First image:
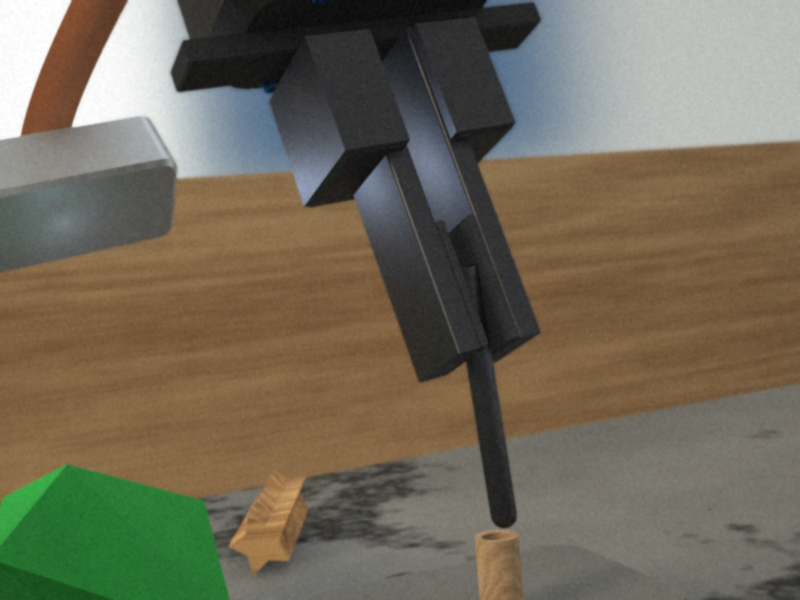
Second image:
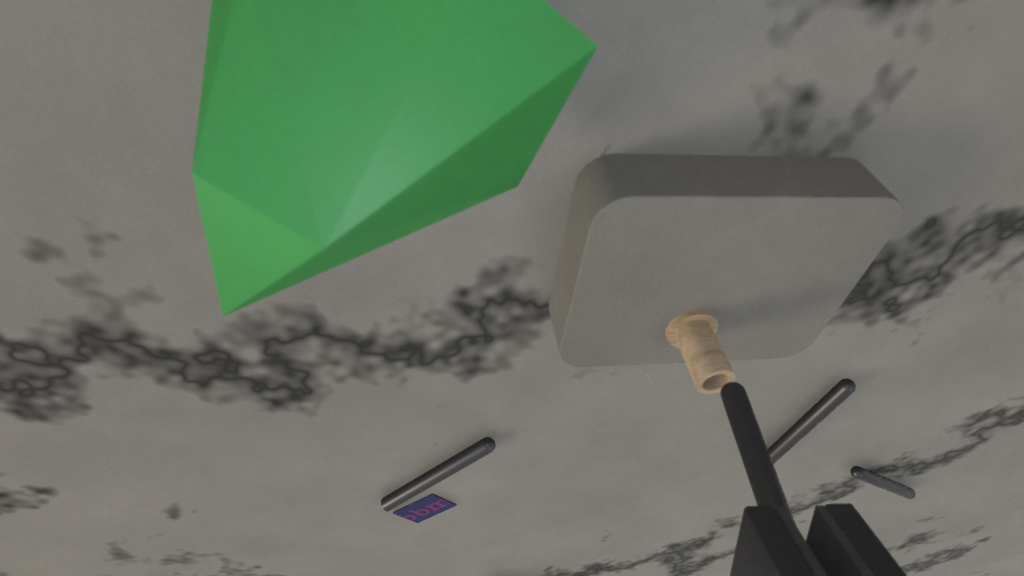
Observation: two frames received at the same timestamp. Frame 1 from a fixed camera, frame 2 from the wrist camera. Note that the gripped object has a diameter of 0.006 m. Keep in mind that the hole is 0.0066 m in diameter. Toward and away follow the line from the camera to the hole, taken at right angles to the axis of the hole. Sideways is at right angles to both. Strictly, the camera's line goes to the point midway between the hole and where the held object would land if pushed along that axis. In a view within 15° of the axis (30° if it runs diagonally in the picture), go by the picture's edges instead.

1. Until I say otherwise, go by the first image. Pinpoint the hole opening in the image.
(496, 535)
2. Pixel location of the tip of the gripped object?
(505, 527)
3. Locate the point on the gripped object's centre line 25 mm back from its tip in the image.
(488, 419)
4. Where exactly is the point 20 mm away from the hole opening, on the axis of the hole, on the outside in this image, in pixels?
(489, 447)
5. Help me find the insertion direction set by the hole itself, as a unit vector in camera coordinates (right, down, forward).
[0.08, 0.99, 0.07]
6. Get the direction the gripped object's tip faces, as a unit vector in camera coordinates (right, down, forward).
[0.16, 0.98, 0.13]
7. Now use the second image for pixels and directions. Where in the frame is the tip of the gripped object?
(729, 384)
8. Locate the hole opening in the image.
(716, 382)
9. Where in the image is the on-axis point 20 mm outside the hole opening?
(750, 455)
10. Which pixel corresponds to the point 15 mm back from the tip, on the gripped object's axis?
(749, 438)
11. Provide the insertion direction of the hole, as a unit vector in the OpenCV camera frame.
[-0.13, -0.70, 0.70]
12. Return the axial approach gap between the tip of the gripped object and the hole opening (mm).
1
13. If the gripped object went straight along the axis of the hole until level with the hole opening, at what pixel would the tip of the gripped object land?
(727, 380)
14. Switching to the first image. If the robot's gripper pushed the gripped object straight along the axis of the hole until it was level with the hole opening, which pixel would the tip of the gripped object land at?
(506, 532)
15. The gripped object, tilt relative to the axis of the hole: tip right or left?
right
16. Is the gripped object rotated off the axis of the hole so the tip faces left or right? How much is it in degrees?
4 deg right
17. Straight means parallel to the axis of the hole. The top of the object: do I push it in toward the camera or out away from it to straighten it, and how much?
Out away from the camera, 4 degrees
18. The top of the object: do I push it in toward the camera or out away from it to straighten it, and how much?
Out away from the camera, 4 degrees
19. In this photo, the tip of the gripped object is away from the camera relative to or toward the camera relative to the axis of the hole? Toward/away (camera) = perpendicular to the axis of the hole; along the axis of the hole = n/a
away
